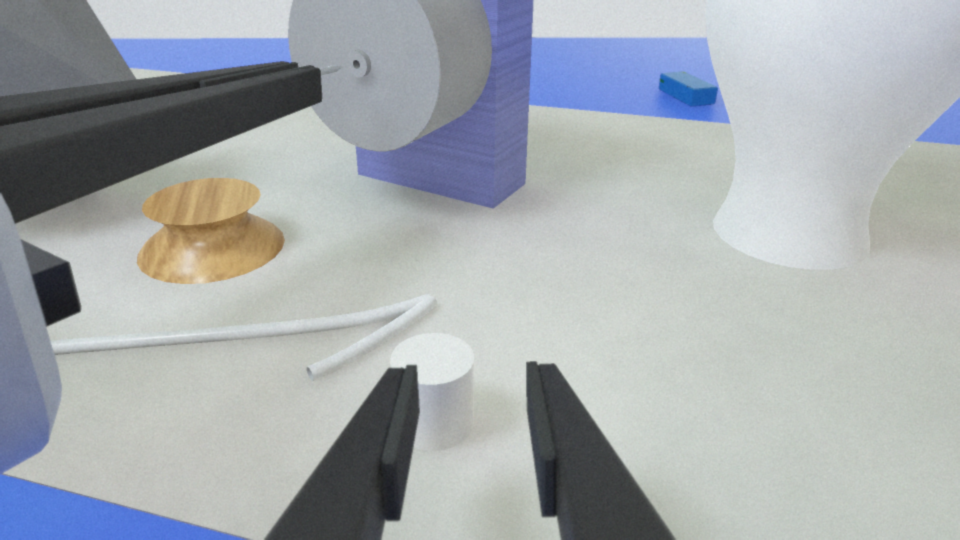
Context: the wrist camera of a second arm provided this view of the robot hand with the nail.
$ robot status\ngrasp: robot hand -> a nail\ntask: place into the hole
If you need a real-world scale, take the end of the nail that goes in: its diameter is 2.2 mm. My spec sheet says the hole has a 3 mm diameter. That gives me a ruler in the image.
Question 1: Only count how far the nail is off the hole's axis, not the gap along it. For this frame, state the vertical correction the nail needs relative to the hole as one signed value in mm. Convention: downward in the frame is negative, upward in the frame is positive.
-1 mm
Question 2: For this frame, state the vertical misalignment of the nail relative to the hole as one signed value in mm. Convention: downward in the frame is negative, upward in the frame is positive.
+1 mm
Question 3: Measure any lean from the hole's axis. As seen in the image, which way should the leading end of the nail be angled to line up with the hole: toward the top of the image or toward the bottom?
top
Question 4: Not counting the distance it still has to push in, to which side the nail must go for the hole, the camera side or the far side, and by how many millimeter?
To the far side, 1 mm.
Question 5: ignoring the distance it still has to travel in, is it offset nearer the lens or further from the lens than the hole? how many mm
nearer the lens, 1 mm
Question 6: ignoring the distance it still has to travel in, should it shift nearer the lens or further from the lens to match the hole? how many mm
further from the lens, 1 mm
